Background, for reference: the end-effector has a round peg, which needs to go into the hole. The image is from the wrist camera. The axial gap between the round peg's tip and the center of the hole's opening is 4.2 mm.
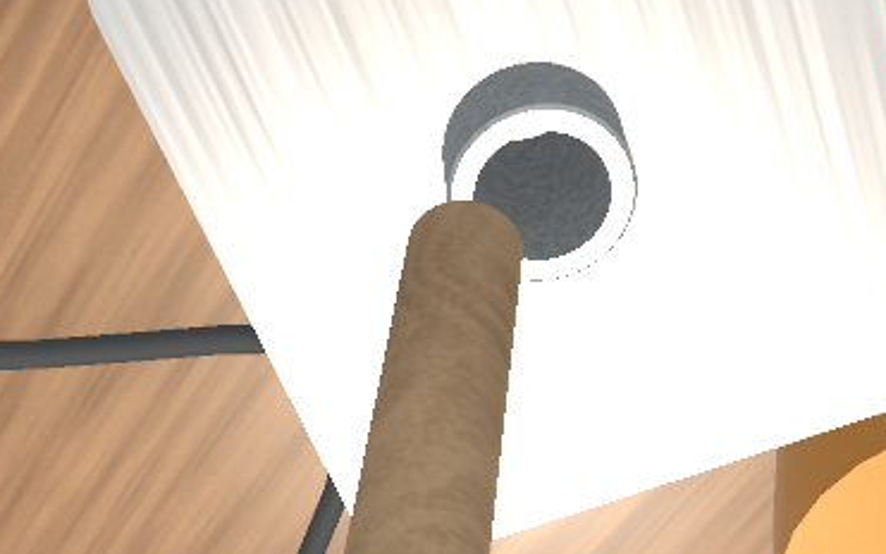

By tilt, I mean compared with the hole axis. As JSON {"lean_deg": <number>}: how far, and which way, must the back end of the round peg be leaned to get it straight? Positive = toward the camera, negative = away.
{"lean_deg": 6}

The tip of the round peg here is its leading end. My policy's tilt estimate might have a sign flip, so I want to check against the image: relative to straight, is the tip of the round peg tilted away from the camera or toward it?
The tip is tilted toward the camera.

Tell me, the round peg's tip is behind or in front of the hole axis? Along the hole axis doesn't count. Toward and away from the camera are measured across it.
behind

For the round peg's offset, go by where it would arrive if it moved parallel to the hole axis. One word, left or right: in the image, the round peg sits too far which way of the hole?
left

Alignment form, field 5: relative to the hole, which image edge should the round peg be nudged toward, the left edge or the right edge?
Right edge

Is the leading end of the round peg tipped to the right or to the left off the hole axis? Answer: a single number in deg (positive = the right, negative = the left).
9

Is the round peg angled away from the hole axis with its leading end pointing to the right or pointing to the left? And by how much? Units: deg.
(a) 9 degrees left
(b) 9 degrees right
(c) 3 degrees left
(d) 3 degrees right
b

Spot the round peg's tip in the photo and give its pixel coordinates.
x=464, y=250

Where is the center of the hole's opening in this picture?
x=542, y=197

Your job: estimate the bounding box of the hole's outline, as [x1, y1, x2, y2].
[472, 131, 611, 260]

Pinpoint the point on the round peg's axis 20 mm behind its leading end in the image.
x=442, y=394

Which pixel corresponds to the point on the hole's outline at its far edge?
x=550, y=259

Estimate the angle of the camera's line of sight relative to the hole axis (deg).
25

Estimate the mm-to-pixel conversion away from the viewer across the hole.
10.4

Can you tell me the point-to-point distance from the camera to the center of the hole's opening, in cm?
14.5 cm

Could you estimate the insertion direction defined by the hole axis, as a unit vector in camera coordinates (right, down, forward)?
[0.00, -0.60, 0.80]

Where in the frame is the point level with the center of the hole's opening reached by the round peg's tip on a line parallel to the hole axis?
x=462, y=229
